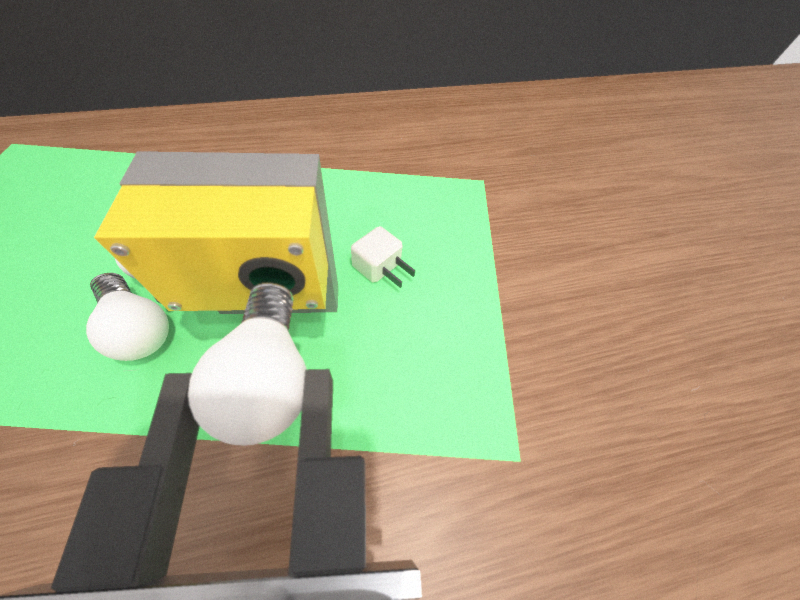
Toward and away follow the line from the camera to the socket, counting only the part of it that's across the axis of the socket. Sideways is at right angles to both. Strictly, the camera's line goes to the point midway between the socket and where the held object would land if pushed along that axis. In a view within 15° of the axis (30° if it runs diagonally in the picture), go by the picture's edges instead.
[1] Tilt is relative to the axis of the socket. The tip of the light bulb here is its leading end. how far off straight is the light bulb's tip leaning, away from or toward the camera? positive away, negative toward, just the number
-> +6°
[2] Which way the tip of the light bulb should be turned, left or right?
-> It should be turned to the left.
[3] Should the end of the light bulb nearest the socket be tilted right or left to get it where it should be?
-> left
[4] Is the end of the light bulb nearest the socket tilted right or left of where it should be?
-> right
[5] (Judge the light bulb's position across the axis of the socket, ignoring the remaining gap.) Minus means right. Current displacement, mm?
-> -1.0 mm
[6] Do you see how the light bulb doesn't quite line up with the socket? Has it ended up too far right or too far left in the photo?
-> It's ended up too far right.
